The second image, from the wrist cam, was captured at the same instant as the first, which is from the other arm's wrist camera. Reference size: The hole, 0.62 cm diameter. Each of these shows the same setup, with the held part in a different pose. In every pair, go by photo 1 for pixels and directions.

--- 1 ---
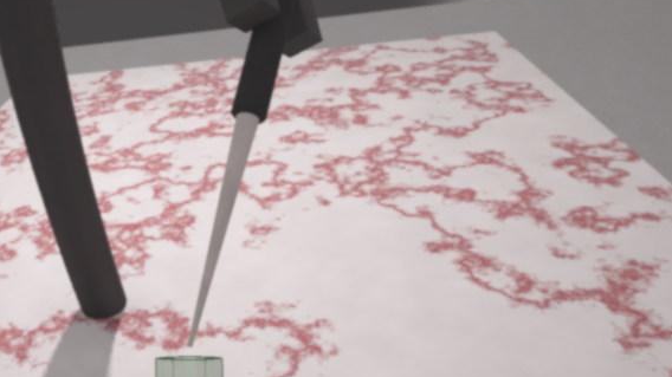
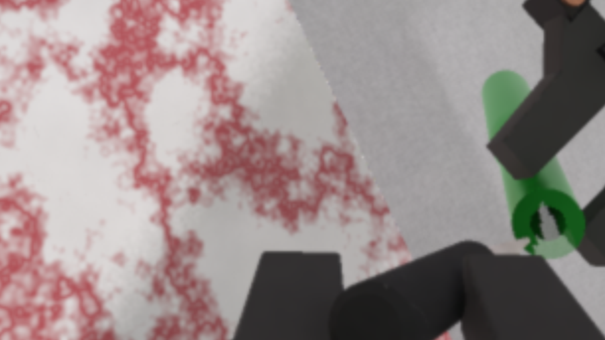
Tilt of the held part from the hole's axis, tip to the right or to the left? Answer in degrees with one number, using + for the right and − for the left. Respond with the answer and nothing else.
-16

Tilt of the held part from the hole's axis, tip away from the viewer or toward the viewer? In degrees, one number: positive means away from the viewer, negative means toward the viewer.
-3

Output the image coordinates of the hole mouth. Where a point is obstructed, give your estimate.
(188, 358)

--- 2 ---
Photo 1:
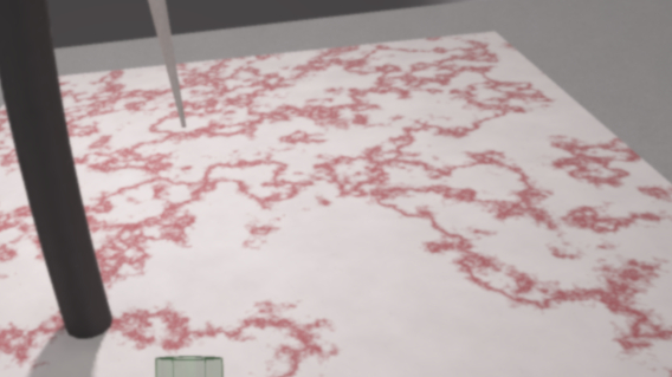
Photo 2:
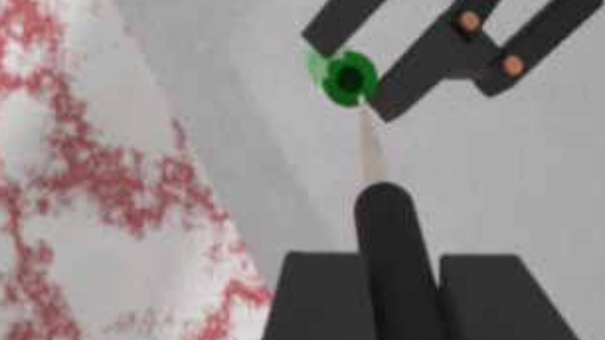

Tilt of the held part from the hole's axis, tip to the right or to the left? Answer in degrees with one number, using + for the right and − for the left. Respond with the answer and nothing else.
9

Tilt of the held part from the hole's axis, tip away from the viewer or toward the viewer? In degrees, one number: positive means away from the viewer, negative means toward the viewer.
-8

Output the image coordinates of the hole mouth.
(188, 358)

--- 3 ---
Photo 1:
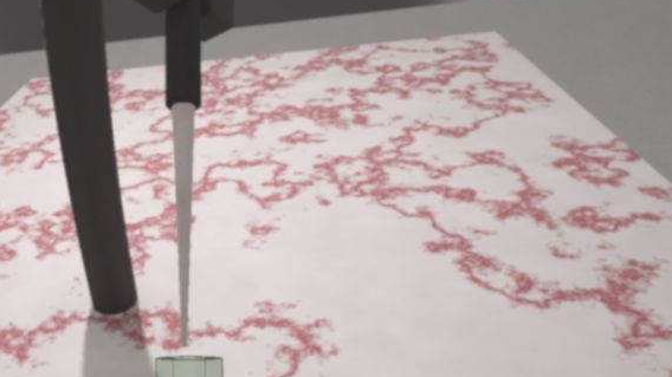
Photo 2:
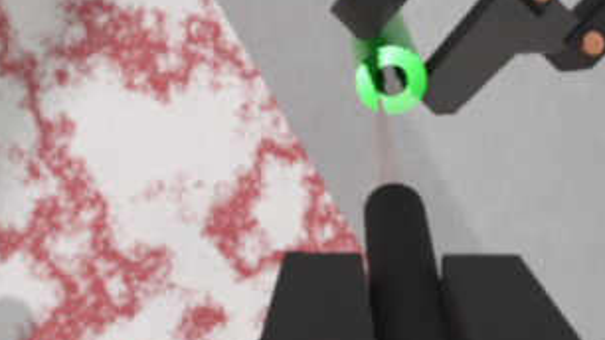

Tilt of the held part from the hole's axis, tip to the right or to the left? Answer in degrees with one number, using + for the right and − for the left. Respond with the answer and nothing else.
-1

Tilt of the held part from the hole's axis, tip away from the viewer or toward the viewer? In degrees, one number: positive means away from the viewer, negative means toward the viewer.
-1

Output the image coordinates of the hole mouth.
(188, 358)
